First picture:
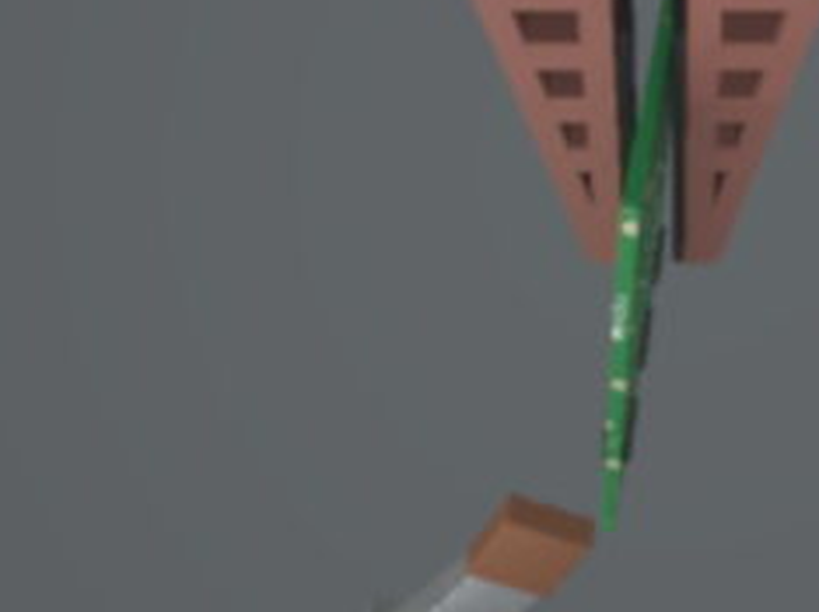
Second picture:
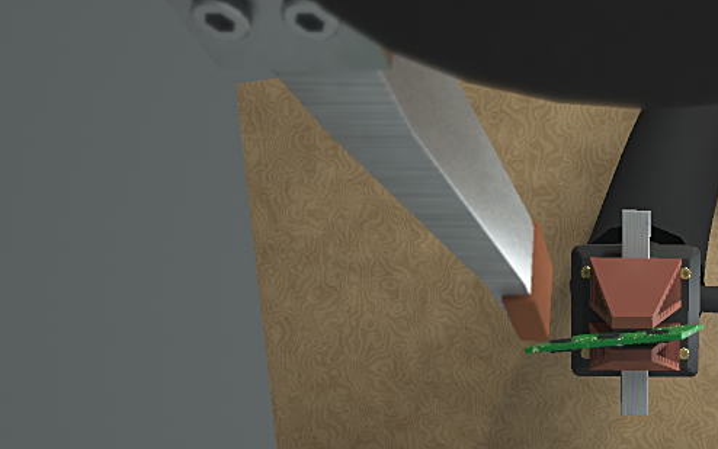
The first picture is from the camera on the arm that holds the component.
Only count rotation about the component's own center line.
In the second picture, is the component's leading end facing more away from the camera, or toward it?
Toward

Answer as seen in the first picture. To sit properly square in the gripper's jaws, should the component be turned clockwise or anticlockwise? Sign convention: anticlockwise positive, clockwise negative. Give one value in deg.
7

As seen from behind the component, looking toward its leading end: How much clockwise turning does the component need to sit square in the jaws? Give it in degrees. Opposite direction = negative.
-7
